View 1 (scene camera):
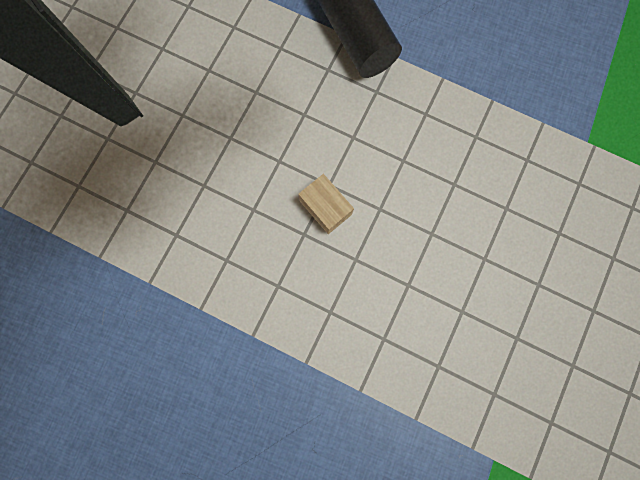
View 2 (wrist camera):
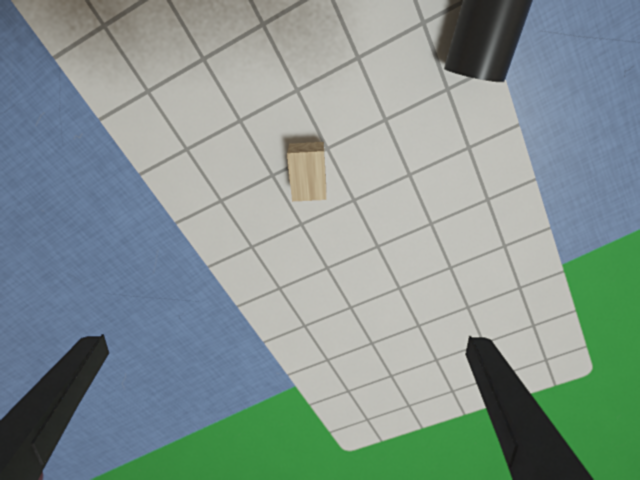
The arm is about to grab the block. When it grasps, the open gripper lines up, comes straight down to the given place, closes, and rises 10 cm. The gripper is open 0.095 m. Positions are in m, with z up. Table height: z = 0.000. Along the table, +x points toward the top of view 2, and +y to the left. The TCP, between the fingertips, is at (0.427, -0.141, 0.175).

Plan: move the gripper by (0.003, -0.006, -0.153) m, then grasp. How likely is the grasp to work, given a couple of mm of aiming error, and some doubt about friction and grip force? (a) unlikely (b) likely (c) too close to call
a

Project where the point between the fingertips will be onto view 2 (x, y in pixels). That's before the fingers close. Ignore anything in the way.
(316, 152)

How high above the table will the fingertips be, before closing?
0.021 m

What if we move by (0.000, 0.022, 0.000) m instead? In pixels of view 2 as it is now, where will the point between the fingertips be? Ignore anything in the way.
(204, 343)

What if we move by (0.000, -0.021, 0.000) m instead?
(364, 344)

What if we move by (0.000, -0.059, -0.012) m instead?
(494, 317)
